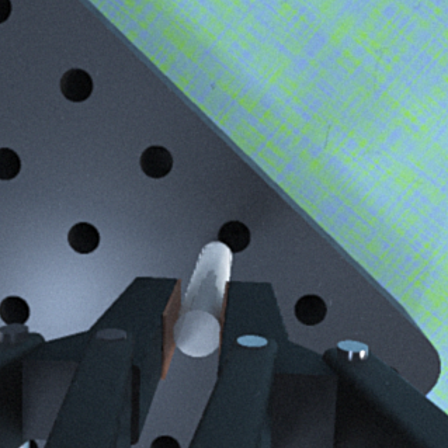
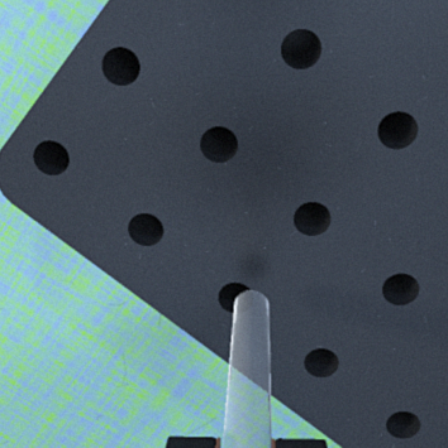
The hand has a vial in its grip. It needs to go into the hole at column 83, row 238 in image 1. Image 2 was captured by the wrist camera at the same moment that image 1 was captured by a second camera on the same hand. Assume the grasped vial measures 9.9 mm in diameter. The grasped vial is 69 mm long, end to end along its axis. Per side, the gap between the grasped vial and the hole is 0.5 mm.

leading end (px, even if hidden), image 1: (215, 256)
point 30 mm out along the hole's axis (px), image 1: (56, 259)
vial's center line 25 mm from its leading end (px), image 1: (210, 277)
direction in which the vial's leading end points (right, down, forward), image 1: [0.04, -0.14, 0.99]
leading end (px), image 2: (251, 304)
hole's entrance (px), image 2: (400, 289)
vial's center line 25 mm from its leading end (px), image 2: (250, 360)
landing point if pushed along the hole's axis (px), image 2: (252, 284)
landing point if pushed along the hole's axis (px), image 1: (217, 249)
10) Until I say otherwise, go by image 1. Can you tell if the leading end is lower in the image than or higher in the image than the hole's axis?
lower
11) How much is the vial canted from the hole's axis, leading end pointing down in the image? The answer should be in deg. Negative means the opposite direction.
0
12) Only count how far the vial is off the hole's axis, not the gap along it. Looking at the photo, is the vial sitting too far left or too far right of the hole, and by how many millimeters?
Too far right, 43.9 mm
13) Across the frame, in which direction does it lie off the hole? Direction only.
right
